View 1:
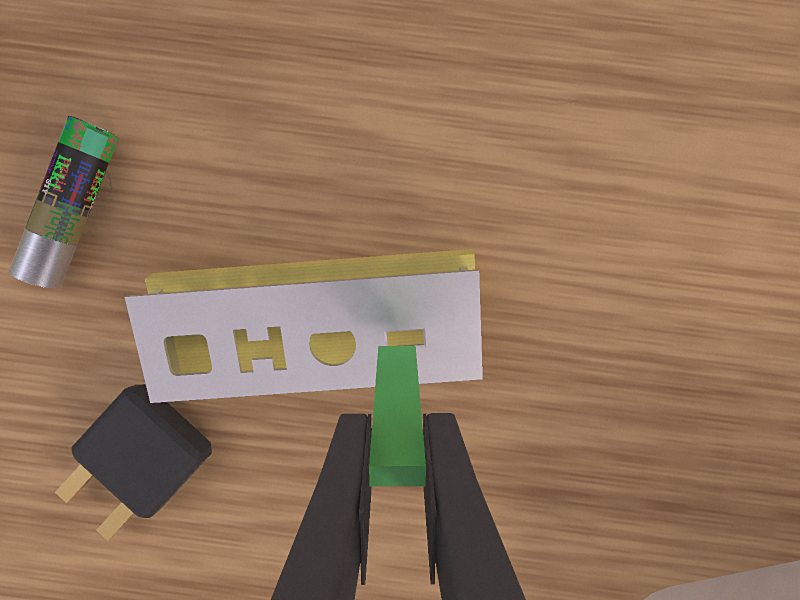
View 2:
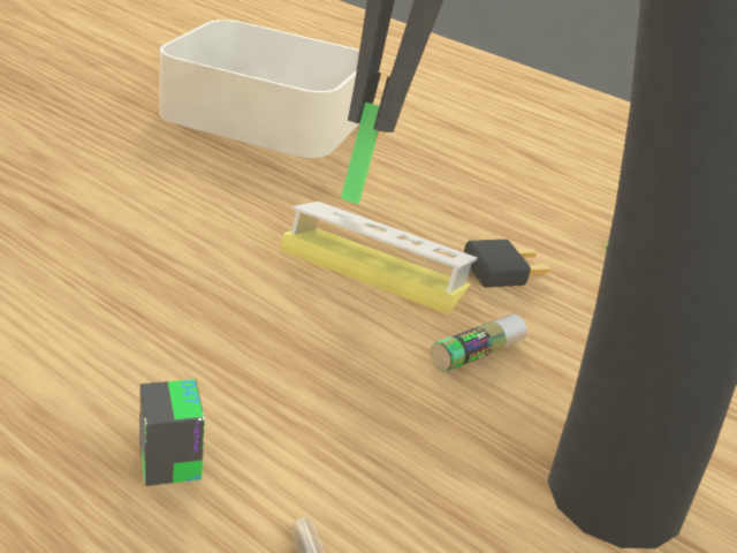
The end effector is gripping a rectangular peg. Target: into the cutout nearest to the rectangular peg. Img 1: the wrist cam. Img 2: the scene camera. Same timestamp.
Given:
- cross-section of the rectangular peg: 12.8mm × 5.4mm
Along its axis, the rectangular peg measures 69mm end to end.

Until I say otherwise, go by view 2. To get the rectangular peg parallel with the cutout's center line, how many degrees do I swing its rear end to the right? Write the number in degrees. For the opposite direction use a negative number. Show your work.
Tip at [349, 200]
50 mm back along its center line: [368, 131]
If it were straight, that would be at [368, 131]
The difference has a component of 0.0 px to the right
At about 1.46 px/mm, that's 0.0 / 1.46 = 0.0 mm
Its rear end leans asin(0.0 / 50) = 0° that way
=> 0
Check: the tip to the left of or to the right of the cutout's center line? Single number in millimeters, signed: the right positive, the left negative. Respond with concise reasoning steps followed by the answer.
Tip at [349, 200], cutout at [341, 215]
Gap along the axis ≈ 11.8 mm
Pushed straight in, it lands at [345, 217]
Its miss has a component of 4.1 px to the right
Scale that way ≈ 1.42 px/mm
Offset = 4.1 / 1.42 = 2.9 mm
=> 2.9
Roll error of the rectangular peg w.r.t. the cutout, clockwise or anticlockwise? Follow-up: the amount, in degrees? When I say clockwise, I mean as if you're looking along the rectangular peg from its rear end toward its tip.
clockwise, 4°
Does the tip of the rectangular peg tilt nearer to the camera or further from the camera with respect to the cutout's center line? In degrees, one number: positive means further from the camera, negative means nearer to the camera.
0
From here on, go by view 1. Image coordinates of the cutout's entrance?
[405, 339]
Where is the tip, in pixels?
[397, 353]
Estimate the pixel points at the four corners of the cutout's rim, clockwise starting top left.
[386, 333], [423, 330], [424, 345], [387, 348]
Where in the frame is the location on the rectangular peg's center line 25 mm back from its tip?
[397, 387]
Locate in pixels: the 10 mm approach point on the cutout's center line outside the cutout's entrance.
[405, 350]
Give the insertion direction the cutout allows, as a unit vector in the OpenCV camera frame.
[-0.01, -0.32, 0.95]
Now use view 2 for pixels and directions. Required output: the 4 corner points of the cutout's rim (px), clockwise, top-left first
[331, 213], [335, 212], [351, 218], [348, 219]
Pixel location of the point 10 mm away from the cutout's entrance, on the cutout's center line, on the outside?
[345, 202]
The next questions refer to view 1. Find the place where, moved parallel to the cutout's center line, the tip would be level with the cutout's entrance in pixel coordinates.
[396, 339]
